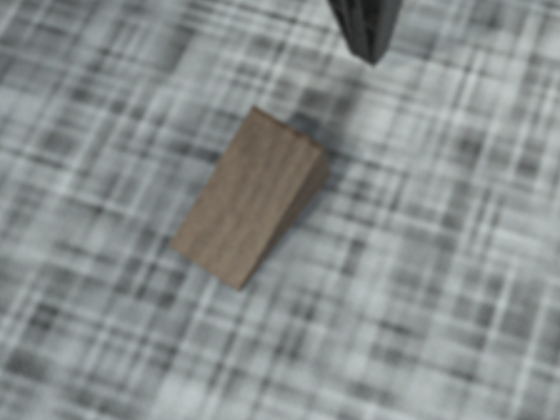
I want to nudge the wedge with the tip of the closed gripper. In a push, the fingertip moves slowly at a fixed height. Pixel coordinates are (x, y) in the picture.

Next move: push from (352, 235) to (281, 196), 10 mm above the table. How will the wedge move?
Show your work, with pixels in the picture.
In the picture, it goes mostly left.
The center of mass is at (260, 187).
The push's line passes through the center of mass.
Pushing left, through the center of mass, slides it with almost no turn.
Answer: It slides along with almost no turn.
